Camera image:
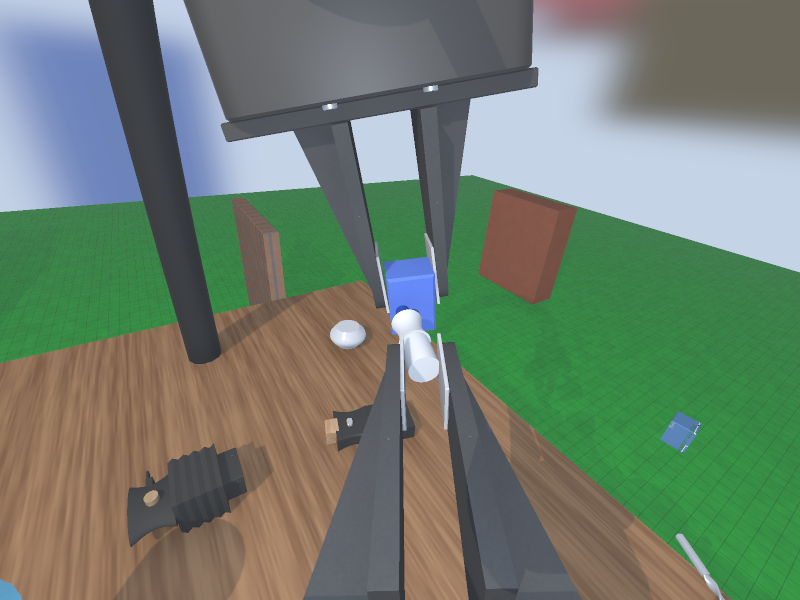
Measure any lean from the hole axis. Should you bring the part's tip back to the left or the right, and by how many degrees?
The right, 6°

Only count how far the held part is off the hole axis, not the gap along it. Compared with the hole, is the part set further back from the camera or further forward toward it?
Further forward

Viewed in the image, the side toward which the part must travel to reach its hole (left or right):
Right

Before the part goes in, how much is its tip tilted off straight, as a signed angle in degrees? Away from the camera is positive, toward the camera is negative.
+2°
